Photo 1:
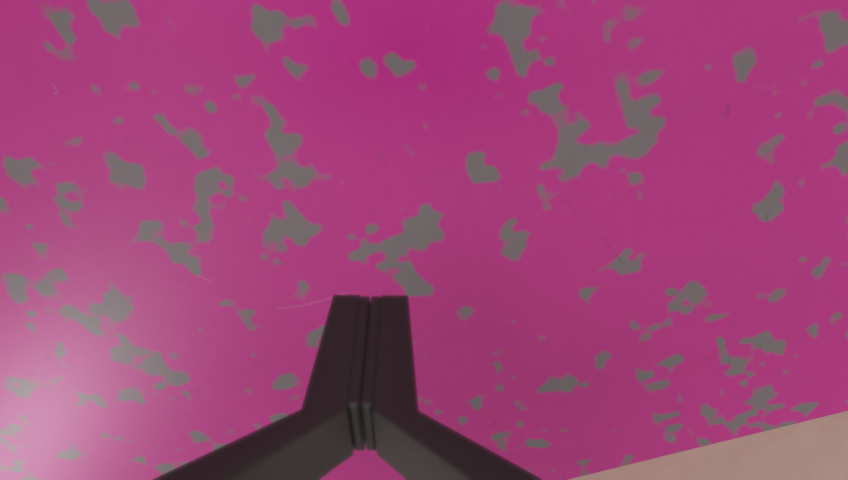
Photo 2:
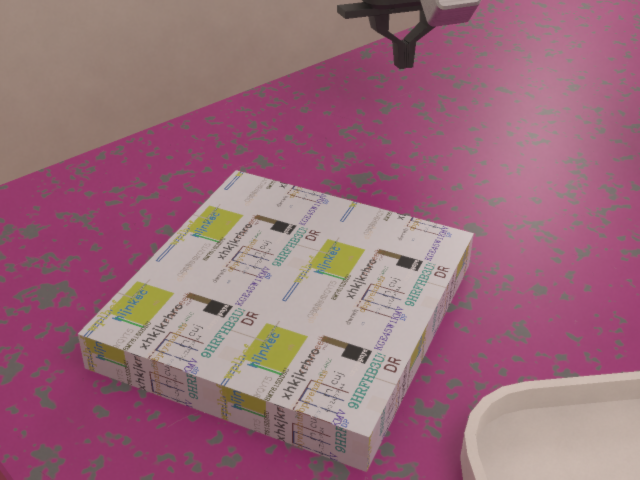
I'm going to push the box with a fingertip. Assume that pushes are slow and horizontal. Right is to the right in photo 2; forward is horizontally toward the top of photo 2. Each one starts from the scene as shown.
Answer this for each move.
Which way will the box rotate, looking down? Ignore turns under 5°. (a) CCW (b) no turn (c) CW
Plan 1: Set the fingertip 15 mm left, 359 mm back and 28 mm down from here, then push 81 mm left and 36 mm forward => c
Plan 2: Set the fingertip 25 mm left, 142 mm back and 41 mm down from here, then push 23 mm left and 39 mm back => b
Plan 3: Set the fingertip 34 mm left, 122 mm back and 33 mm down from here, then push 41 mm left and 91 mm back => b
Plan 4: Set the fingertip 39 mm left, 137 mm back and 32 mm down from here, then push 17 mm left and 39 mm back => b
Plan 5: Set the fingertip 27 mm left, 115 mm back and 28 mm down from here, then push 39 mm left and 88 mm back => b
